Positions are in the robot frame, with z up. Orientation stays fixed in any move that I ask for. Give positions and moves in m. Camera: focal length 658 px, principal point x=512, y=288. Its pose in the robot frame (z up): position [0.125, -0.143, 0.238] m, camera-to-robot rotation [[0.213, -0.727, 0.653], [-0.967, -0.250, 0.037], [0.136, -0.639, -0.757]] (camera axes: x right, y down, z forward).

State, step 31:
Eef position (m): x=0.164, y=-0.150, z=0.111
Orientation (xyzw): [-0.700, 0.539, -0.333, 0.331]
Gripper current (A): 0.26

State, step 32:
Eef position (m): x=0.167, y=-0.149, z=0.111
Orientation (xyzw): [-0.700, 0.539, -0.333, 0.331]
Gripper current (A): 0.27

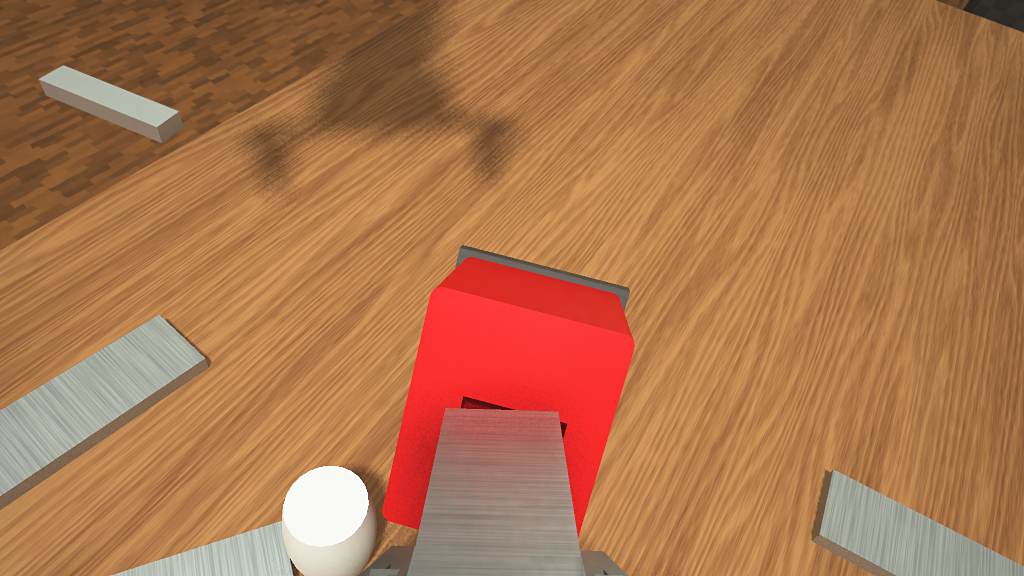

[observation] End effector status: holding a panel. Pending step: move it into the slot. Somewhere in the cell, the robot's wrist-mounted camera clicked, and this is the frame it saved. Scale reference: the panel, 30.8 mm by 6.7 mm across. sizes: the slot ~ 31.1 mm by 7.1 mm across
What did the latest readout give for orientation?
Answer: [-0.700, 0.539, -0.333, 0.331]
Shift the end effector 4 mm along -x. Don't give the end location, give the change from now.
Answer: x=-0.004, y=0.000, z=0.000
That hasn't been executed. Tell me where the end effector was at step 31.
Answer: x=0.164, y=-0.150, z=0.111
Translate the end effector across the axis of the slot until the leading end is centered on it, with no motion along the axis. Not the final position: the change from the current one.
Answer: x=-0.002, y=-0.003, z=-0.003
